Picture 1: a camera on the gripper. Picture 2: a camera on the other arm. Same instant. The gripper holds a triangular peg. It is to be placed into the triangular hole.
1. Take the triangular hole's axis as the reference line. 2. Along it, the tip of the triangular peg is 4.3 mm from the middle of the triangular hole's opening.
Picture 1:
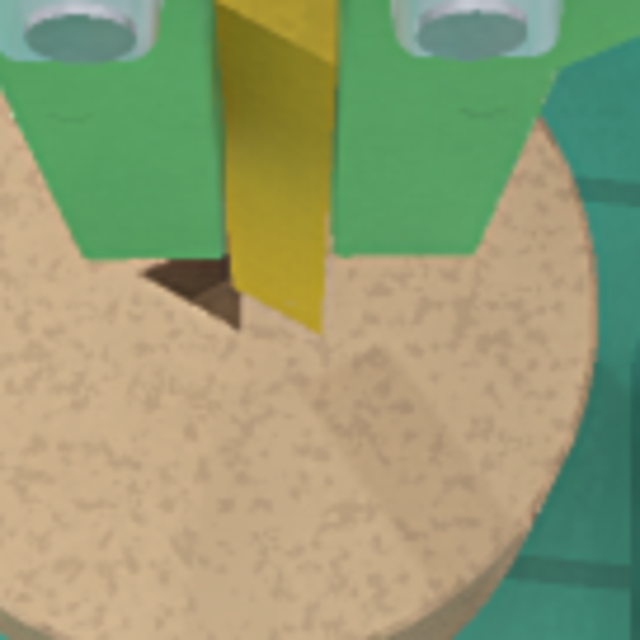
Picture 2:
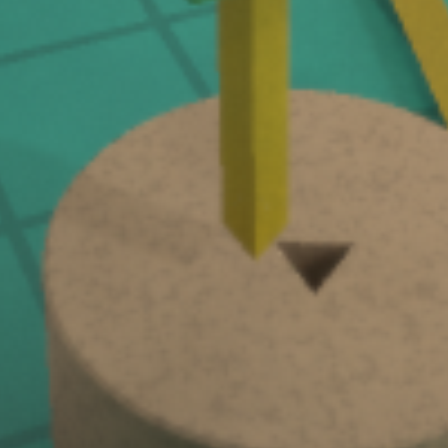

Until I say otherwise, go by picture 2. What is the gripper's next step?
Tilt the triangular peg's rear end 2° right and 4° towards the camera, pivoting on its tip. Move the triangular peg 0.007 m right and 0.001 m away from the camera. Then guide it straight in.
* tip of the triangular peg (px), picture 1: (291, 286)
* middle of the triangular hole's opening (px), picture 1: (208, 274)
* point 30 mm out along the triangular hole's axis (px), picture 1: (191, 121)
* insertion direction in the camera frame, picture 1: [0.00, 0.17, 0.99]
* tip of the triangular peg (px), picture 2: (255, 235)
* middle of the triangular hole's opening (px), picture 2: (314, 258)
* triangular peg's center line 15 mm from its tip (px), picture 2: (254, 125)
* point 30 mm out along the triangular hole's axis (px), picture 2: (326, 45)
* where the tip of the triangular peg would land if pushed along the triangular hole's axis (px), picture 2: (254, 264)
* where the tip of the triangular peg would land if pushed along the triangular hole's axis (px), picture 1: (291, 304)
